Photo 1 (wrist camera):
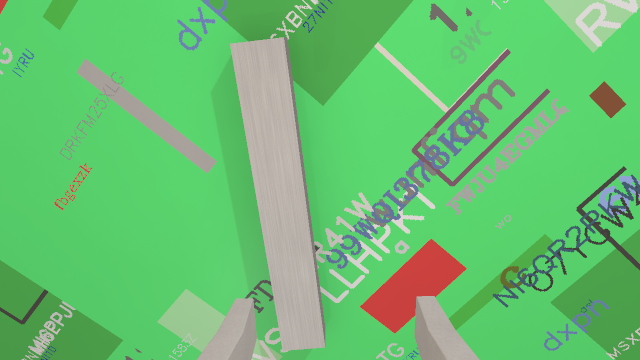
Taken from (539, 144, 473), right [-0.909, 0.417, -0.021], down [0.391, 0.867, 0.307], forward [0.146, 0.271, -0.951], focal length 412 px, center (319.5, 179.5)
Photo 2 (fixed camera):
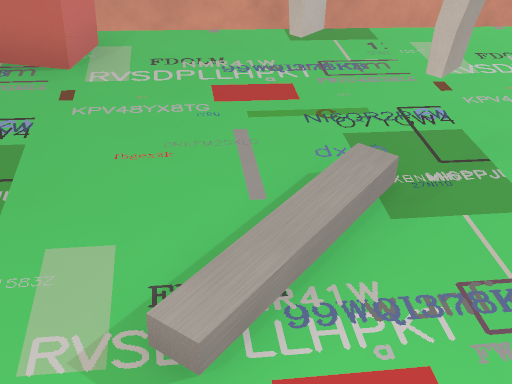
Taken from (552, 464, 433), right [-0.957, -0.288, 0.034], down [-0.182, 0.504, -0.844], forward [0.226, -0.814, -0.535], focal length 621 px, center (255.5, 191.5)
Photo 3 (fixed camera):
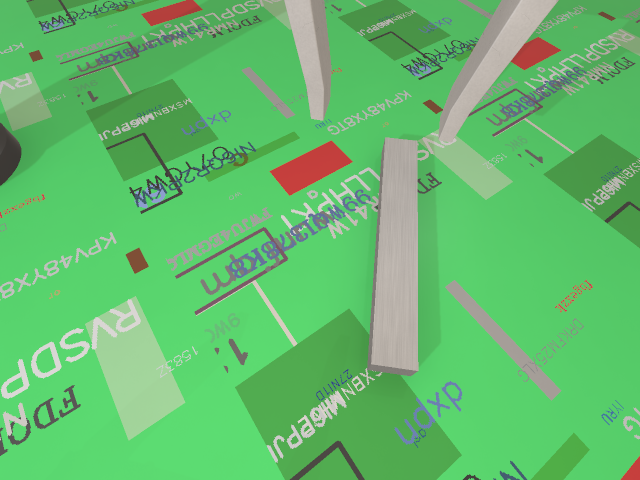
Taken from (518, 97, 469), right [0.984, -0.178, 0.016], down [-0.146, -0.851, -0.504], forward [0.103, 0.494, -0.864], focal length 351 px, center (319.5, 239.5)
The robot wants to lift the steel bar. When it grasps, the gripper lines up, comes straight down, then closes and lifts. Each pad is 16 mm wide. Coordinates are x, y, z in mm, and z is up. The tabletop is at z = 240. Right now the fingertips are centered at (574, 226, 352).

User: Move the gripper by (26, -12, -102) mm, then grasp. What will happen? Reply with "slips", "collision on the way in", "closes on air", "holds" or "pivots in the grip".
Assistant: holds

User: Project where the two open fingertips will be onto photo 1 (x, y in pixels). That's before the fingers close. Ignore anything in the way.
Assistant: (235, 208) and (330, 207)
